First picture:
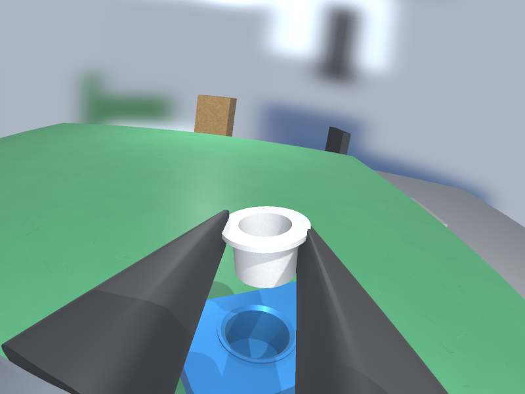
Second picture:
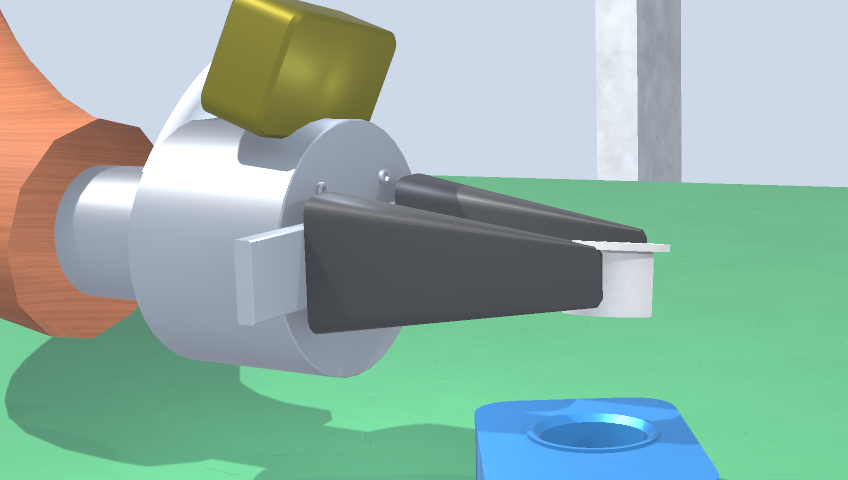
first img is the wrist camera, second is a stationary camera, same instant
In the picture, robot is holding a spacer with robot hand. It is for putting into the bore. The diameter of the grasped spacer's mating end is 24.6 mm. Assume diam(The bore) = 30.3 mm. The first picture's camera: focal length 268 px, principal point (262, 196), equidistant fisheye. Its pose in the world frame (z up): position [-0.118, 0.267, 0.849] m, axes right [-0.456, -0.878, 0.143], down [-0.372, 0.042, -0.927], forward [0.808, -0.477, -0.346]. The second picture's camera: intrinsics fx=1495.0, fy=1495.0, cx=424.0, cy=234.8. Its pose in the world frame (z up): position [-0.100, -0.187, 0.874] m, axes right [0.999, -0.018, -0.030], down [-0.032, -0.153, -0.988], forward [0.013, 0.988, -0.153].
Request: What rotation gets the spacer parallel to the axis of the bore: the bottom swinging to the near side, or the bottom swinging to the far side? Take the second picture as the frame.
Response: Far side
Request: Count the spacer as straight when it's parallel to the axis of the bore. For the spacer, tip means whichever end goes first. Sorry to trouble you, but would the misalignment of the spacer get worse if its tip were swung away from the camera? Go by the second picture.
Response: No
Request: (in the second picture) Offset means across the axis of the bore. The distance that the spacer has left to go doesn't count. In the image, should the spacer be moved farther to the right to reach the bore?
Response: No
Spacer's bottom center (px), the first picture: (265, 268)
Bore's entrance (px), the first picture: (258, 329)
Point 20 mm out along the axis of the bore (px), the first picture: (264, 299)
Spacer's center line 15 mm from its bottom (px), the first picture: (265, 235)
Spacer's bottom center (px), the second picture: (606, 314)
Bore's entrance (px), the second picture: (593, 429)
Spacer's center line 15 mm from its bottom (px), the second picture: (608, 260)
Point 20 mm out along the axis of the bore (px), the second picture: (592, 360)
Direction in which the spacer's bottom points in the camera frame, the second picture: [-0.04, 1.00, 0.01]
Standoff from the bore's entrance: 33.1 mm
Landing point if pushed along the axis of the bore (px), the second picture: (608, 429)
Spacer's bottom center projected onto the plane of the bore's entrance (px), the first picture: (255, 323)
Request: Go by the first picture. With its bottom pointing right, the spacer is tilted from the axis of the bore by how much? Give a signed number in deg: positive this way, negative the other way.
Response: 9
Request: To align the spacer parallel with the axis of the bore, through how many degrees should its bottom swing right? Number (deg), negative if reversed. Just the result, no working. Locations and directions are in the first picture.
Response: -9
